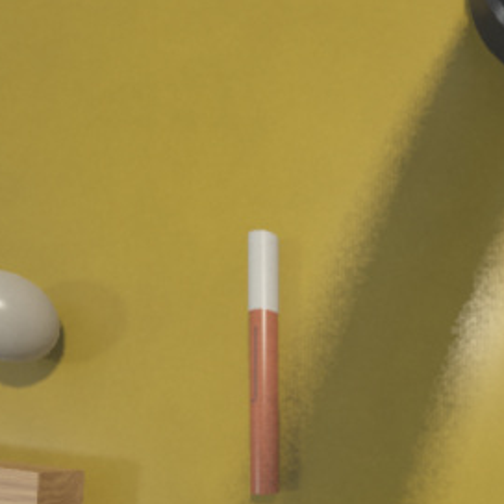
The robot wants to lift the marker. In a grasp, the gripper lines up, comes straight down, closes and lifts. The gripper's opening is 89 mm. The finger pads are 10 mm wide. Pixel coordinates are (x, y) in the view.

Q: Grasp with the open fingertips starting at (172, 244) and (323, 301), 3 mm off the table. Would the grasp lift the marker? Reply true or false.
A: true
